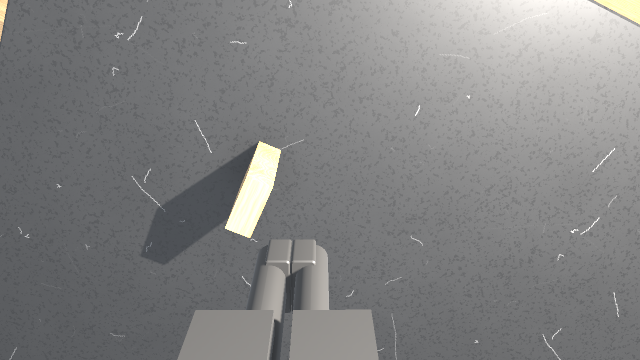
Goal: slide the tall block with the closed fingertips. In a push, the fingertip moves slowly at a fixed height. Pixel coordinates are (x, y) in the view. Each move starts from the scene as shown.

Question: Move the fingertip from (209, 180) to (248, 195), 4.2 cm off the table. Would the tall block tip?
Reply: Yes

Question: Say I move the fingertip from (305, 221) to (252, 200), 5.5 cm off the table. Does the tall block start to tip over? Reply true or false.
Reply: true
